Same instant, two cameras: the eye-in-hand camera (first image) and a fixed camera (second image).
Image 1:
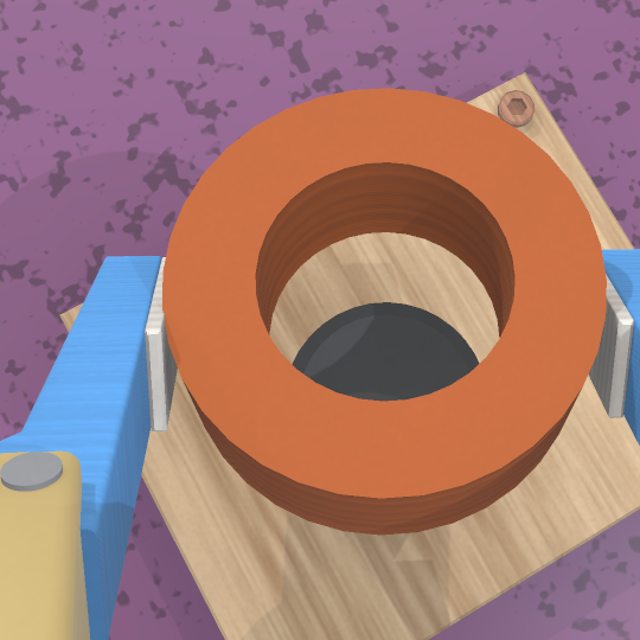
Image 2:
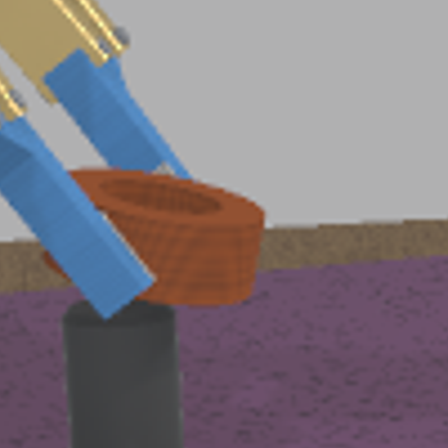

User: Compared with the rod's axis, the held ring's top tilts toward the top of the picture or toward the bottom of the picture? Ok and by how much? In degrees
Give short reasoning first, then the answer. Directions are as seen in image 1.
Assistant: Bottom at (384, 335)
10 mm back along its center line: (385, 304)
If it were straight, that would be at (389, 322)
The difference has a component of 18.7 px toward the top of the picture
At about 8.9 px/mm, that's 18.7 / 8.9 = 2.1 mm
Its top leans asin(2.1 / 10) = 12° that way, so its bottom points toward the bottom of the picture
Answer: up, 12 deg
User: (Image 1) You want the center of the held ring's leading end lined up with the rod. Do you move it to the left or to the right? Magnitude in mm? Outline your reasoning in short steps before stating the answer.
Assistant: Bottom at (384, 335), rod at (387, 402)
Gap along the axis ≈ 7.0 mm
Pushed straight on, it lands at (381, 344)
Its miss has a component of 6.0 px to the left
Scale that way ≈ 8.05 px/mm
Offset = 6.0 / 8.05 = 0.7 mm
Answer: right, 0.7 mm
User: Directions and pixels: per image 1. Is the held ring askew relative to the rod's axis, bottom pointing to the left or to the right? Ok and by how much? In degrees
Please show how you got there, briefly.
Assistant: Bottom at (384, 335)
10 mm back along its center line: (385, 304)
If it were straight, that would be at (389, 322)
The difference has a component of 4.0 px to the left
At about 8.98 px/mm, that's 4.0 / 8.98 = 0.4 mm
Its top leans asin(0.4 / 10) = 2° that way, so its bottom points to the right
Answer: right, 2 deg
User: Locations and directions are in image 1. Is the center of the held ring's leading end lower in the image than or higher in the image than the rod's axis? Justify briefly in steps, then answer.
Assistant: Bottom at (384, 335), rod at (387, 402)
Gap along the axis ≈ 7.0 mm
Pushed straight on, it lands at (381, 344)
Its miss has a component of 58.4 px toward the top of the picture
Scale that way ≈ 8.07 px/mm
Offset = 58.4 / 8.07 = 7.2 mm
Answer: higher
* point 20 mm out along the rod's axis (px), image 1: (397, 385)
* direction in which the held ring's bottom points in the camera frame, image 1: [-0.03, 0.45, 0.89]
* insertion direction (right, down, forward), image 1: [-0.08, 0.25, 0.97]
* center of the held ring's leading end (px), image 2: (148, 275)
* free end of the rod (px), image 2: (118, 305)
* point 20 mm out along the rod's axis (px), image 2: (112, 217)
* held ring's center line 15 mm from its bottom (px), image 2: (158, 209)
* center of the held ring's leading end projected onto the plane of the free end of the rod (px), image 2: (150, 305)
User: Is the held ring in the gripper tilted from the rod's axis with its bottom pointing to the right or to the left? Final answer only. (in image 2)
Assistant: left
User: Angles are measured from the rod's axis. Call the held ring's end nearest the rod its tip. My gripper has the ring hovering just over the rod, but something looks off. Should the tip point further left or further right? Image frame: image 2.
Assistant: Further right.
